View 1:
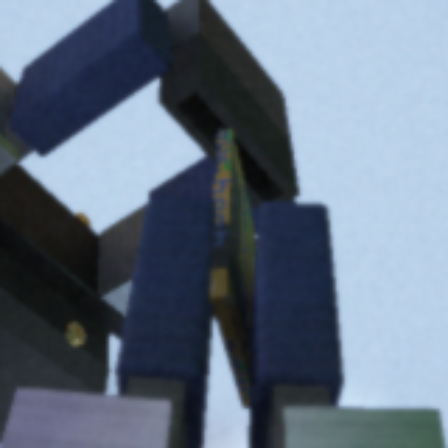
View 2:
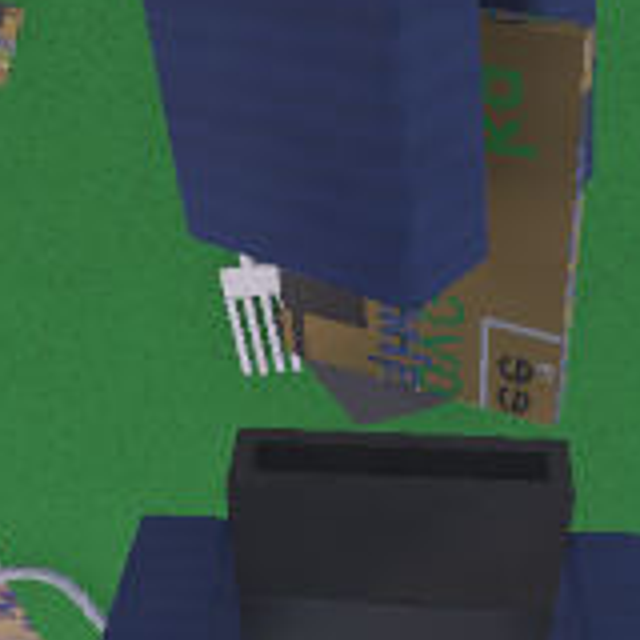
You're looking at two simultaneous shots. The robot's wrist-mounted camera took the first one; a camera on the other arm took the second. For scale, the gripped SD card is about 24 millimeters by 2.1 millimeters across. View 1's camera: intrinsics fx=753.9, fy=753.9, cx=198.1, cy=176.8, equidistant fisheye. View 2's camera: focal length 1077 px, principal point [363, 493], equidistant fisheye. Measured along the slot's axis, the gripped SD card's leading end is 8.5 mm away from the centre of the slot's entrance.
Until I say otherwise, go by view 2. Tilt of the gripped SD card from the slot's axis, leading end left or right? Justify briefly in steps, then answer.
Leading end at [419, 382]
10 mm back along its center line: [418, 279]
If it were straight, that would be at [424, 276]
The difference has a component of 5.5 px left
At about 13.11 px/mm, that's 5.5 / 13.11 = 0.4 mm
Its back end leans asin(0.4 / 10) = 2° that way, so its leading end points right
Answer: Right
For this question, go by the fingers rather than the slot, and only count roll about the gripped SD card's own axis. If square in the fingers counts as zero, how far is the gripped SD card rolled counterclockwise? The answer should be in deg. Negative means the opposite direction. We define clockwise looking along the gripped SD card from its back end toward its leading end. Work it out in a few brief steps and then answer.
Across its leading end, its midline runs from [292, 347] to [557, 421]
Square in the fingers, that would run from [308, 332] to [544, 439]
So it's rolled about 12° counterclockwise
Answer: +12
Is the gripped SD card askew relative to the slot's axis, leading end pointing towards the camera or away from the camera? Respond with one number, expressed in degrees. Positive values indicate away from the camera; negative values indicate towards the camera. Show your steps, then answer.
If it were straight, the gripped SD card would be seen about 54° from end-on
It's seen about 52° from end-on
Its back end leans 54 - 52 = 2° towards the camera, so its leading end points away from the camera
Answer: +2
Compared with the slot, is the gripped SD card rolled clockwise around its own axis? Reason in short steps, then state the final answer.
Across its leading end, its midline runs from [292, 347] to [557, 421]
Matched to the slot, that would run from [273, 382] to [565, 383]
So it's rolled about 24° clockwise
Answer: Yes
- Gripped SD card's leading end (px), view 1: [239, 190]
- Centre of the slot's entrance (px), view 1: [232, 151]
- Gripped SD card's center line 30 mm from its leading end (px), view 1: [235, 345]
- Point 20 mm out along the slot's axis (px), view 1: [238, 238]
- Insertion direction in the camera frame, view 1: [0.00, -0.65, 0.76]
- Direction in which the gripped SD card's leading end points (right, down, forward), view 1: [0.05, -0.64, 0.77]
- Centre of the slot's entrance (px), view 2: [401, 460]
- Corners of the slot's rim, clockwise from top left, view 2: [256, 441], [548, 452], [551, 482], [250, 470]
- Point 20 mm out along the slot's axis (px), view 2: [408, 259]
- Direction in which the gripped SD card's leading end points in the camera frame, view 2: [0.04, 0.72, 0.69]
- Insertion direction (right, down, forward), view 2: [-0.01, 0.75, 0.67]
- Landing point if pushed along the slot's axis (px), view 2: [415, 461]
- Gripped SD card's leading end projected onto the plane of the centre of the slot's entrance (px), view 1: [237, 156]
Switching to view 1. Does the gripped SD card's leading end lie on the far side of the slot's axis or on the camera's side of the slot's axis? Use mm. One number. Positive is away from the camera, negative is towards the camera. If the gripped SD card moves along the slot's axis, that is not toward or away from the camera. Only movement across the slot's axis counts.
+1.0
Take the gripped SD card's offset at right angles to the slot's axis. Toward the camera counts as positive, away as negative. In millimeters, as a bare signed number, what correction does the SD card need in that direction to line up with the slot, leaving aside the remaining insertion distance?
1.0
